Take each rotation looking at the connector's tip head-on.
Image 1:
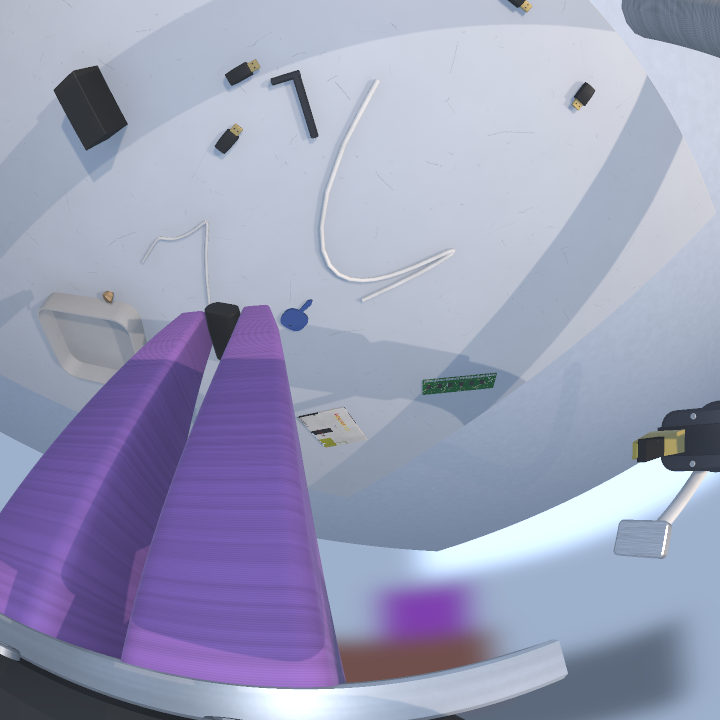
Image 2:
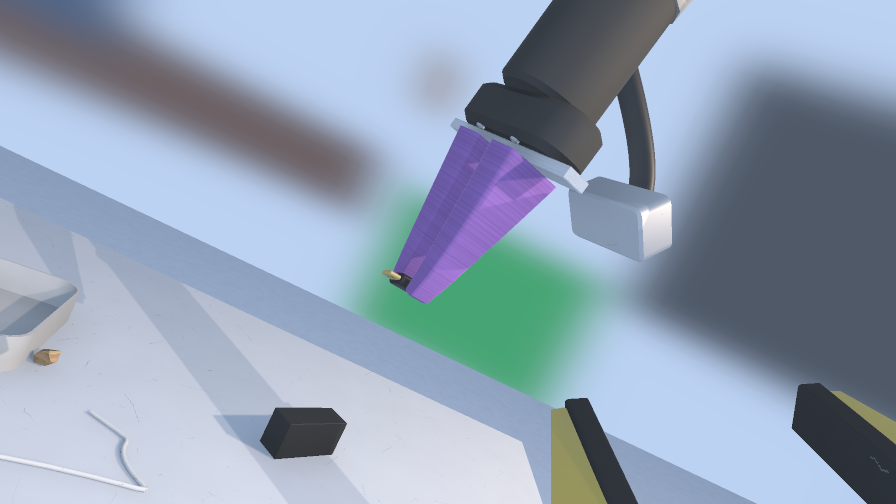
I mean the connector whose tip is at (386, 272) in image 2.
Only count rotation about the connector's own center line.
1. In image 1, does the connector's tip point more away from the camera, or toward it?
Away
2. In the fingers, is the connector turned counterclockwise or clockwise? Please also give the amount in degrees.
26° counterclockwise
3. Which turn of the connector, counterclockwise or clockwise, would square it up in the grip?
Clockwise
